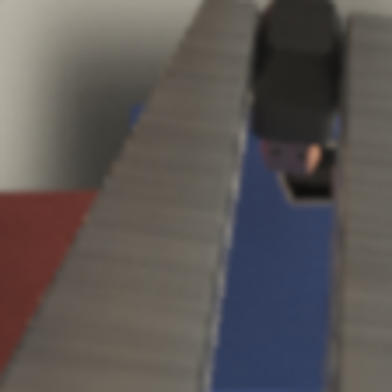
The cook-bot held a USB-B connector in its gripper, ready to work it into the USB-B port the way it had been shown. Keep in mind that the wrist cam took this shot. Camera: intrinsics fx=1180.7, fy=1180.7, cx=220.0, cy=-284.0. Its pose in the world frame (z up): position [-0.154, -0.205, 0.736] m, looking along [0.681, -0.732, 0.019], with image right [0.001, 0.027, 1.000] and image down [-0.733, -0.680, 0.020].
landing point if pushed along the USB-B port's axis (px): [284, 178]

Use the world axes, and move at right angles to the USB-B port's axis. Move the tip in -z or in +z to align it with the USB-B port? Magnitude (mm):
+z, 4.2 mm

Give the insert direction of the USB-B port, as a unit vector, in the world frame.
[0.00, -1.00, 0.00]
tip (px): [289, 149]
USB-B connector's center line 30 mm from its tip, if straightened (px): [307, 46]
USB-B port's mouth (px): [312, 173]

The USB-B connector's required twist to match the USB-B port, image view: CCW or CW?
CCW

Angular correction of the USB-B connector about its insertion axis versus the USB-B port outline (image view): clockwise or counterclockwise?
counterclockwise

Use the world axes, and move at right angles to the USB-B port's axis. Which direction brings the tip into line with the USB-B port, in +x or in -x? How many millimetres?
+x, 0.8 mm

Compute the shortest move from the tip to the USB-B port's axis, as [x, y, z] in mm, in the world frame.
[0.8, 0.0, 4.2]

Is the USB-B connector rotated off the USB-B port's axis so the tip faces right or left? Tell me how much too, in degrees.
right, 2.1 degrees

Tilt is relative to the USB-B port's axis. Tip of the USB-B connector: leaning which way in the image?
Right

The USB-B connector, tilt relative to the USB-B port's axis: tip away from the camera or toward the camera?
toward

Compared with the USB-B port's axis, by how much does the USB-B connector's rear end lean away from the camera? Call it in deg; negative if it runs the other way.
+3.9

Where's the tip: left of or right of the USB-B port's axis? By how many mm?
left, 3.9 mm

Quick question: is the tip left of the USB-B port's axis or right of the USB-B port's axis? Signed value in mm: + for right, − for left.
-3.9

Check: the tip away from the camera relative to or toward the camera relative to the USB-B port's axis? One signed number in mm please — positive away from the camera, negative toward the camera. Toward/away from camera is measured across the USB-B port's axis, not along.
-1.8
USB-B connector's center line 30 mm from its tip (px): [301, 29]
